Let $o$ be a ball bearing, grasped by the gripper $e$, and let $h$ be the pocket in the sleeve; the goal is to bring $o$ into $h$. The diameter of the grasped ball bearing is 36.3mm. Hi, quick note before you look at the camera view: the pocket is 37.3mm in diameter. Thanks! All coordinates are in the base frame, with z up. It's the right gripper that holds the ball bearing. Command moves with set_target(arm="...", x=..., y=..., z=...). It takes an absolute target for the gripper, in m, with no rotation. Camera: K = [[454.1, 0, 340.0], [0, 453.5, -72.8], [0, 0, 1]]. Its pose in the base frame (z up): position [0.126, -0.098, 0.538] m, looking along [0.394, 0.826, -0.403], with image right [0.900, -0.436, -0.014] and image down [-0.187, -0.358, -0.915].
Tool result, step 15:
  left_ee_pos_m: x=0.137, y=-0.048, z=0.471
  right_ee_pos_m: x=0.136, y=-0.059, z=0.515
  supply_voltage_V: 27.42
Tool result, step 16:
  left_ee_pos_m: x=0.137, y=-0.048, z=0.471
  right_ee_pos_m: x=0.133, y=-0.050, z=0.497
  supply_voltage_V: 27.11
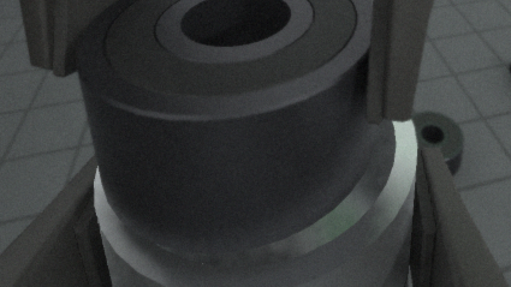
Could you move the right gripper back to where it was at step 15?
set_target(arm="right", x=0.136, y=-0.059, z=0.515)
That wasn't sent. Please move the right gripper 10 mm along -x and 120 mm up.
set_target(arm="right", x=0.123, y=-0.050, z=0.617)
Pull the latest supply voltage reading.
27.11 V
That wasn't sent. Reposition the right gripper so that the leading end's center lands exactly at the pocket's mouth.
set_target(arm="right", x=0.135, y=-0.051, z=0.495)
